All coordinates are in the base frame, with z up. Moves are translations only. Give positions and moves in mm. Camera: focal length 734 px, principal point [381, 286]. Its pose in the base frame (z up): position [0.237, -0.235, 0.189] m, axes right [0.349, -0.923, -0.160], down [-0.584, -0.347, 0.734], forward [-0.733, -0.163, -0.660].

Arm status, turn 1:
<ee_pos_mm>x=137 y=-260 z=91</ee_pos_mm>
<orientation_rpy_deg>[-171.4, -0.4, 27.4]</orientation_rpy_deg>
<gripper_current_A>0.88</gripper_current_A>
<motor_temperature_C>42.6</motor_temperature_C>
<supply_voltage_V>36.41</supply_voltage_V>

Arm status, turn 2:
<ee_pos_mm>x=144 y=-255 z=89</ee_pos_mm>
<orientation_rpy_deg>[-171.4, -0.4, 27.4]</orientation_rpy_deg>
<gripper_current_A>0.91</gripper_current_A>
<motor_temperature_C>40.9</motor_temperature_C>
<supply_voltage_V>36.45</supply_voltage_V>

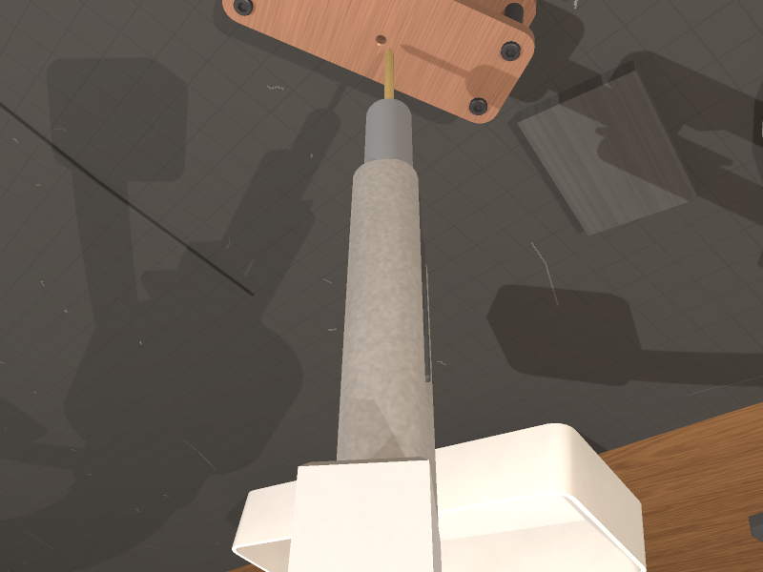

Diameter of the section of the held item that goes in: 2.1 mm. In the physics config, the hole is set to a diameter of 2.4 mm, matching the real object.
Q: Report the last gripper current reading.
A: 0.91 A

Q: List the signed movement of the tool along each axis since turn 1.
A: x=7 y=5 z=-2

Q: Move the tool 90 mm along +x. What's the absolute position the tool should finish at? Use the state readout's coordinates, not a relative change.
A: x=234 y=-255 z=89

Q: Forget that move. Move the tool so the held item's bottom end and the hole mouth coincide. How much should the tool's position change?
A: x=-1 y=2 z=-4
